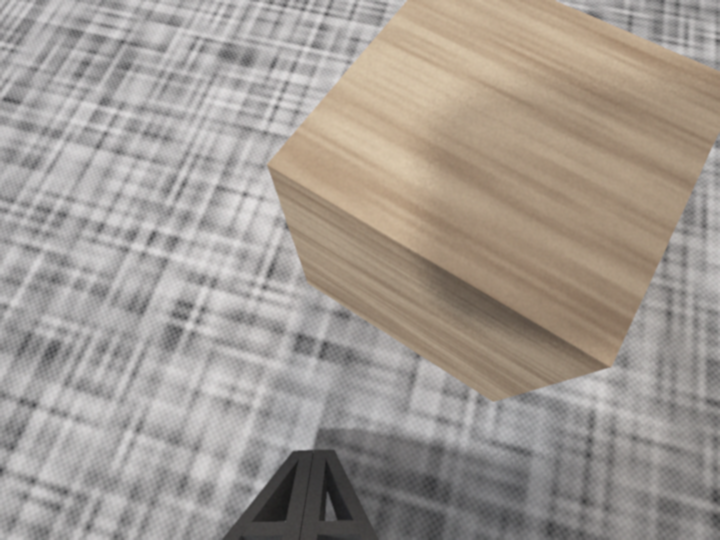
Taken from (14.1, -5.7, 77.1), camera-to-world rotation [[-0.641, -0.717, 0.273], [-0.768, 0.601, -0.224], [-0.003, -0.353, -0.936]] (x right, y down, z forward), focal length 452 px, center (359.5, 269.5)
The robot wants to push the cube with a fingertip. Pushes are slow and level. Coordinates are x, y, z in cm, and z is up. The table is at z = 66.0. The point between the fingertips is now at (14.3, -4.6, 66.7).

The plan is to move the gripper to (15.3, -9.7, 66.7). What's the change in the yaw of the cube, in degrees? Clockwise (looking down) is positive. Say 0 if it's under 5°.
-14

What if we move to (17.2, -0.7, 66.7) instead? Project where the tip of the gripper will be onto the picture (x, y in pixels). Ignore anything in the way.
(82, 480)
